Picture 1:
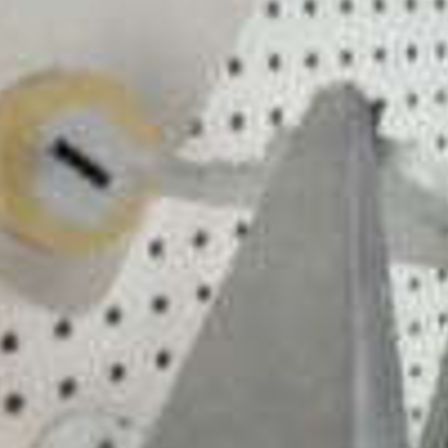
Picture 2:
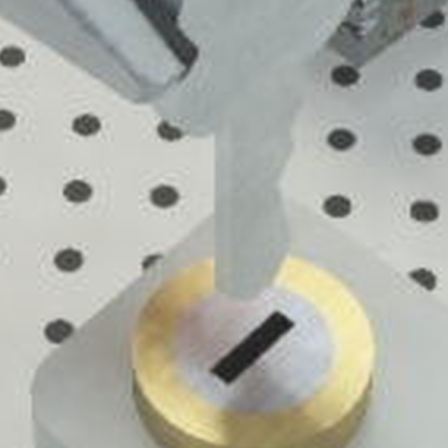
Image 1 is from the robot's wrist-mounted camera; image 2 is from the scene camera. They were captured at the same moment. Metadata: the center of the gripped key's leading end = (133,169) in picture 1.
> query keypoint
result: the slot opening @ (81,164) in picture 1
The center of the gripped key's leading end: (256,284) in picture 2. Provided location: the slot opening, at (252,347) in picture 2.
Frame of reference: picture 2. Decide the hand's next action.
It's lined up and straight, so slide it straight in.
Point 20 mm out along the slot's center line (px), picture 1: (193,179)
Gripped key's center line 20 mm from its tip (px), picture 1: (254,185)
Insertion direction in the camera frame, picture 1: [-0.79, -0.13, 0.60]
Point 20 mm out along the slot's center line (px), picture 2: (255,210)
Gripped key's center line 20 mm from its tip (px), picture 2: (258,139)
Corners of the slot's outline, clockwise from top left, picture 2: (208,371), (276,309), (297,324), (228,386)
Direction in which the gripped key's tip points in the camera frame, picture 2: [-0.01, 0.64, 0.77]
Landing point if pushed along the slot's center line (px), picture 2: (254,348)
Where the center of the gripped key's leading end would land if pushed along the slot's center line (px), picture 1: (82,162)
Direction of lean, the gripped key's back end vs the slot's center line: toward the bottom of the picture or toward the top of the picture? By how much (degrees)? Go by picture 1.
0°
